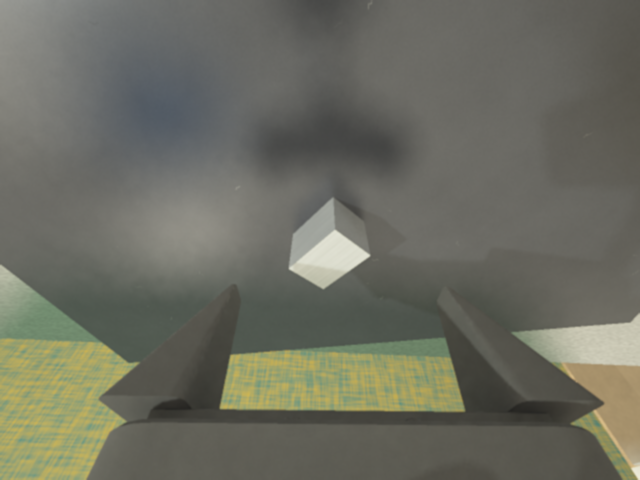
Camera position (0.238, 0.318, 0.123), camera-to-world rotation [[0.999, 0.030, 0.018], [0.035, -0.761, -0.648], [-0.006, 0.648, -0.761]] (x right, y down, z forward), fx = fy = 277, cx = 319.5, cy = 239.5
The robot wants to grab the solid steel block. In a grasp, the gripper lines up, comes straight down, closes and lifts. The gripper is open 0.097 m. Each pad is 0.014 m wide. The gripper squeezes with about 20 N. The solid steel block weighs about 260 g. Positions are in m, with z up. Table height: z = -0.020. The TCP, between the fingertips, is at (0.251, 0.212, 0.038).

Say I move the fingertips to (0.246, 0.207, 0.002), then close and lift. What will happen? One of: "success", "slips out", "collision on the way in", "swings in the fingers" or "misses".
success
